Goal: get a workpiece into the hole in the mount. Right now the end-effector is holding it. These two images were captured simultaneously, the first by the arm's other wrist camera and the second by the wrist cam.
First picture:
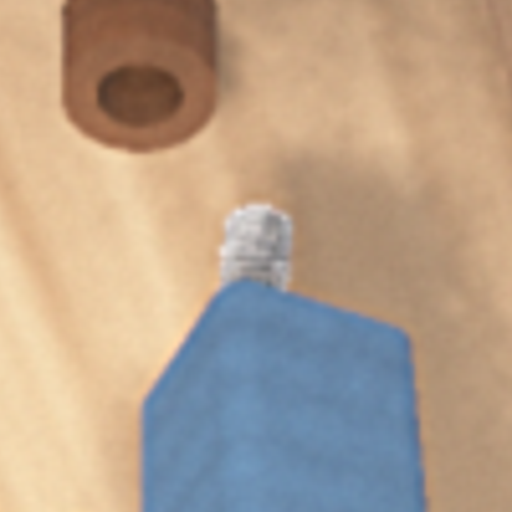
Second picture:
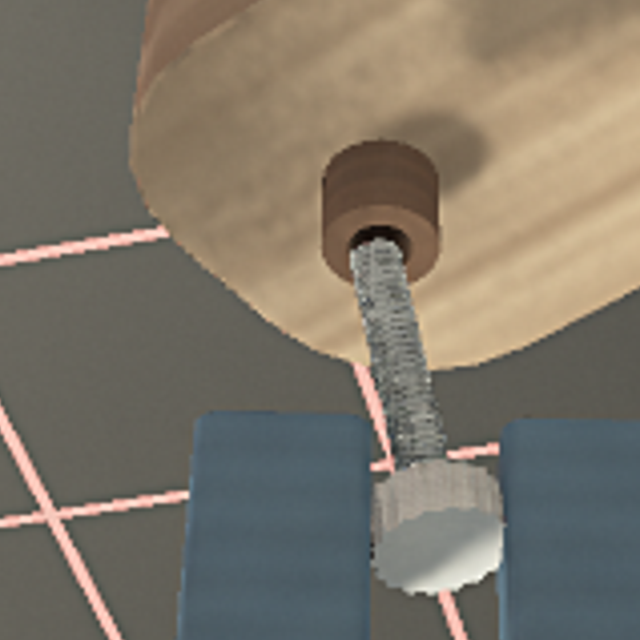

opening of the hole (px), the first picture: (139, 95)
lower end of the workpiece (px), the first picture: (259, 224)
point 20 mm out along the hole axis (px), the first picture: (139, 444)
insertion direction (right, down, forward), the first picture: [0.02, -0.61, 0.79]
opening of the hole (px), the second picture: (380, 248)
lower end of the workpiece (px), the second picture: (374, 256)
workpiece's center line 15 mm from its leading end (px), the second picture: (424, 475)
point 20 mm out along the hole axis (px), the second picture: (378, 520)
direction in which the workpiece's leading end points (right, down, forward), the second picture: [-0.15, -0.64, 0.75]
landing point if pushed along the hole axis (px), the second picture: (375, 180)
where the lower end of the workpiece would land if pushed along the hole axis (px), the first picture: (255, 126)
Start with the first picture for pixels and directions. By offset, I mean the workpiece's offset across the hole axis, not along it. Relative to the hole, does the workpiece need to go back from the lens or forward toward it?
Forward toward the lens, 2.0 mm.
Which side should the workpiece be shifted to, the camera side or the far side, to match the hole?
The camera side, 2.0 mm.
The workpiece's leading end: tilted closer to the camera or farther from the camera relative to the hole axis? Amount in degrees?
closer, 8°
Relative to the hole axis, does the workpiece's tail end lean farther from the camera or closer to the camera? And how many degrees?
farther, 8°
